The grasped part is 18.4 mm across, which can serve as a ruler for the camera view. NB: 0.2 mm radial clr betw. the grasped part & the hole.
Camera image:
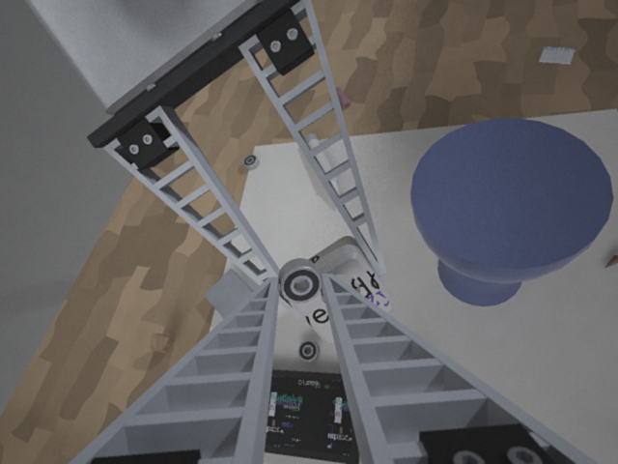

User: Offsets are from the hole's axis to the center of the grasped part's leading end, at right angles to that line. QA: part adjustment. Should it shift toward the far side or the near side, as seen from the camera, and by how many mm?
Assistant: Far side, 11 mm

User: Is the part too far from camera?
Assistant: No

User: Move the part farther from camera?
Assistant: Yes

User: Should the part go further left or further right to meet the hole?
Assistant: right

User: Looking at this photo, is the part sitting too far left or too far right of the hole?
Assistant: It's sitting too far left.

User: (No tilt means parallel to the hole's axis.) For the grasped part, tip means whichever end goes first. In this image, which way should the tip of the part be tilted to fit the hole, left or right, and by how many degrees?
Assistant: Right, 12 degrees
